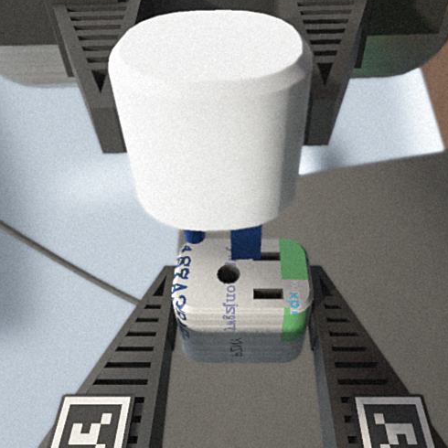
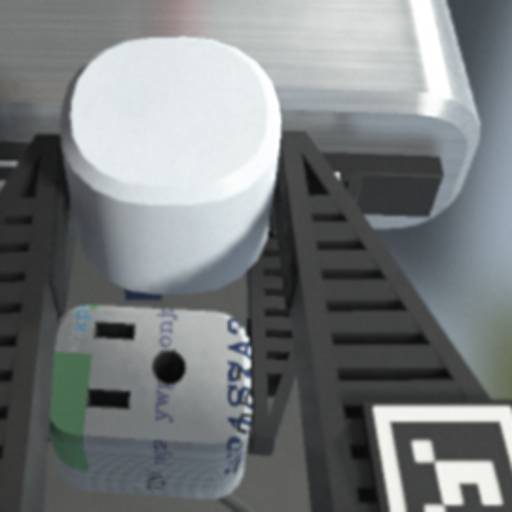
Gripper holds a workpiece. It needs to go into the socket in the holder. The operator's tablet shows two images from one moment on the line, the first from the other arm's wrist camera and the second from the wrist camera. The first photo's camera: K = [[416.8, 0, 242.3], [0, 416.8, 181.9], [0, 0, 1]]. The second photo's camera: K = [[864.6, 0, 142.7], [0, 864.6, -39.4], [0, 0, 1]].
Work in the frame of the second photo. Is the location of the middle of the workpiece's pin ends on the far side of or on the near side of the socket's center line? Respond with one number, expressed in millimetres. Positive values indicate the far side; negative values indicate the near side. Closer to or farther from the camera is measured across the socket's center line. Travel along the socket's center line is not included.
7
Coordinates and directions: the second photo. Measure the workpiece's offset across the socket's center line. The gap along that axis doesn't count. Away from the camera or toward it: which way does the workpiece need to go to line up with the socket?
toward
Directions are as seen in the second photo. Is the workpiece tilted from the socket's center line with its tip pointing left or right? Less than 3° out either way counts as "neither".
neither
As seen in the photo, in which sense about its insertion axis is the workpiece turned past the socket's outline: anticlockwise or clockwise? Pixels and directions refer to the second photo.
anticlockwise
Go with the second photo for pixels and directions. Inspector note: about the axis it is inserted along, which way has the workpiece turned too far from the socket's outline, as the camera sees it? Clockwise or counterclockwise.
counterclockwise
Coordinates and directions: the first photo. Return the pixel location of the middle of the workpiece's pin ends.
(221, 236)
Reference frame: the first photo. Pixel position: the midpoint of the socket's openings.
(249, 274)
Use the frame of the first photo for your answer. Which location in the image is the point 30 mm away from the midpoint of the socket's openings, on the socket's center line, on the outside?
(250, 198)
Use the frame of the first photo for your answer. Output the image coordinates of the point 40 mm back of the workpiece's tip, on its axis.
(213, 74)
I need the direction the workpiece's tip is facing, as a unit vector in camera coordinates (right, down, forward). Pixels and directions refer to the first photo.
[0.00, 0.74, 0.67]
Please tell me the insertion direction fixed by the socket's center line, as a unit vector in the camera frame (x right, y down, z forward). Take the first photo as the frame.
[0.00, 0.74, 0.67]
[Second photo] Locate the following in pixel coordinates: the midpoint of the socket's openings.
(138, 365)
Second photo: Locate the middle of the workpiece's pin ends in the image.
(173, 262)
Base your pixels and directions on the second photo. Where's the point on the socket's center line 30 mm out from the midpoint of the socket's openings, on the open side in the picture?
(131, 294)
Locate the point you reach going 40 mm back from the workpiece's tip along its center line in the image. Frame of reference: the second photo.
(169, 130)
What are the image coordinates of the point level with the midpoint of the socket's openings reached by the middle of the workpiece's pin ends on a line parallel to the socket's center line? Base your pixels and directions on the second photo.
(174, 324)
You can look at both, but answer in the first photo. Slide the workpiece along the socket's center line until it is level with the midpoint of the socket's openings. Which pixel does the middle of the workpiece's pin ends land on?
(224, 299)
